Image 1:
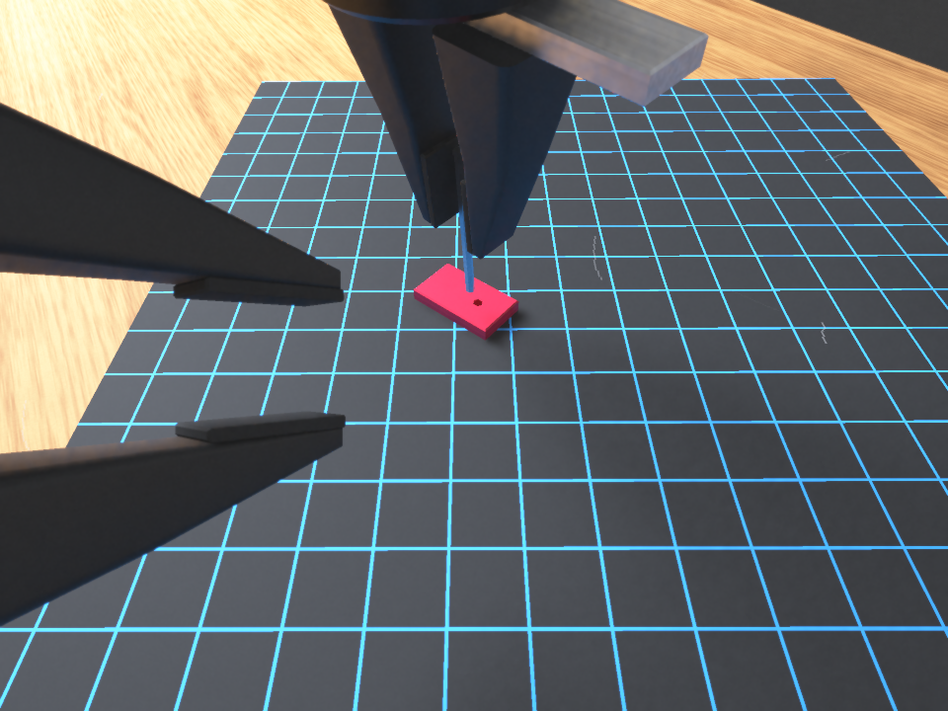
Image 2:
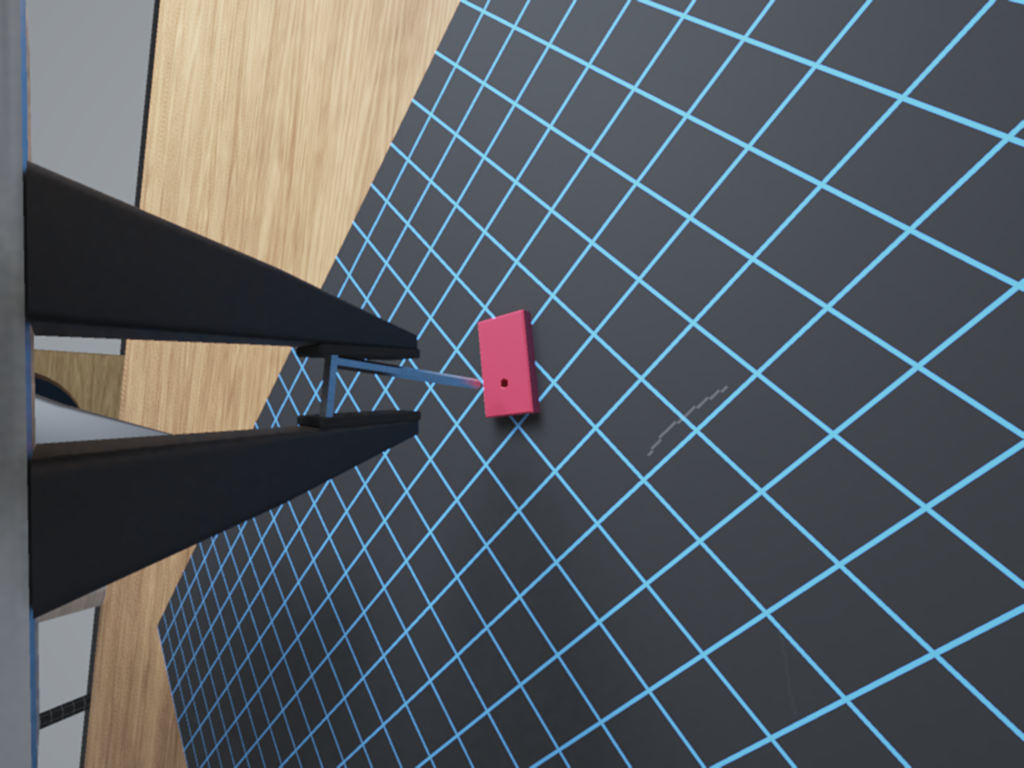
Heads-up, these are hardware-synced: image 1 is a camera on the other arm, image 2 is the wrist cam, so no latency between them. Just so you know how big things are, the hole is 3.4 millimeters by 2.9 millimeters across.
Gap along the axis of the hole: 8.6 mm

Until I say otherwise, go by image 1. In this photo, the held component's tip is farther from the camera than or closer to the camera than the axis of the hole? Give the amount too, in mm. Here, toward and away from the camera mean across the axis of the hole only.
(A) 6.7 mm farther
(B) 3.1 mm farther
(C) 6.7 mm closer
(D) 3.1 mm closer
D

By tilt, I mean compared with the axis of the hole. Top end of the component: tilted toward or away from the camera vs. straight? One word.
away
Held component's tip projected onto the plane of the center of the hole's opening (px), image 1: (470, 308)
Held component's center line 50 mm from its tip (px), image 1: (459, 150)
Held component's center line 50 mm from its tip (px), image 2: (329, 360)
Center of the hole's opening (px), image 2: (504, 383)

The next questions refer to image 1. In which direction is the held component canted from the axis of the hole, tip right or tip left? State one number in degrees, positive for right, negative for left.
3

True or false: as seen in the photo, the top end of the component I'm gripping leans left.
True
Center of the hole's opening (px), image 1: (478, 302)
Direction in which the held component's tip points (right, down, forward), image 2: [0.59, 0.10, 0.80]
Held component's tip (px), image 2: (477, 384)
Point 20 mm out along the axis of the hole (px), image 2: (462, 381)
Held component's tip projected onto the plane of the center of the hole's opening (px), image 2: (494, 385)
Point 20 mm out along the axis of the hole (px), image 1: (478, 258)
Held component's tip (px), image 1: (470, 290)

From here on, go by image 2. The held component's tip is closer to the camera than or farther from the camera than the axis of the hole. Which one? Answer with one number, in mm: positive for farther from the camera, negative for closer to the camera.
4.1

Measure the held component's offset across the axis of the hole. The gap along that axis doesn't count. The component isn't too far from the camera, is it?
Yes, it is.
